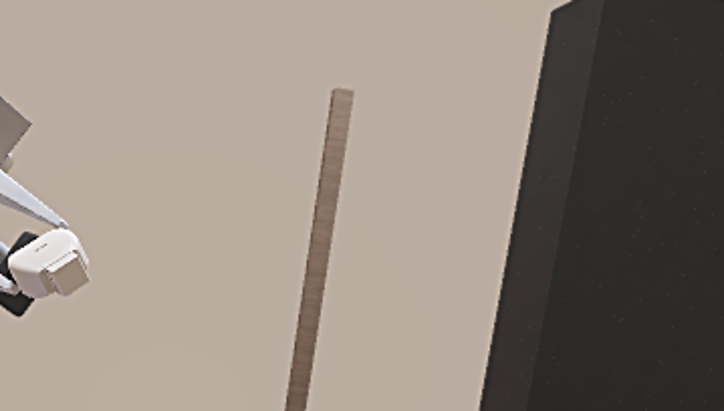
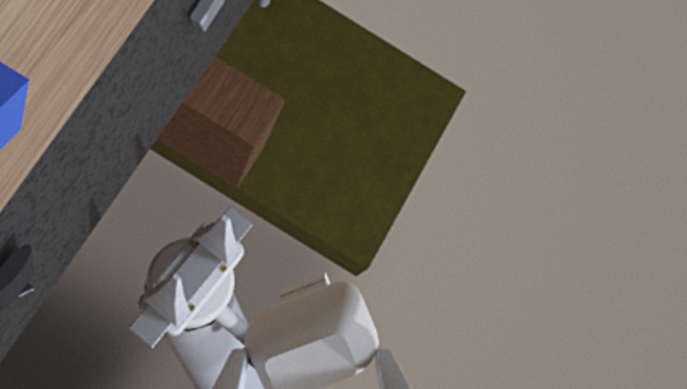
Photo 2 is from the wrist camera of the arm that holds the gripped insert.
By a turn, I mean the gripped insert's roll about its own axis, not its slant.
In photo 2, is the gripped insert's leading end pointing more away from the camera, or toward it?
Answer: away
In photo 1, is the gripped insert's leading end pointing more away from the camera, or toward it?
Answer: toward
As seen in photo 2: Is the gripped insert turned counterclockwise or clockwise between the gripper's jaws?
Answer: counterclockwise
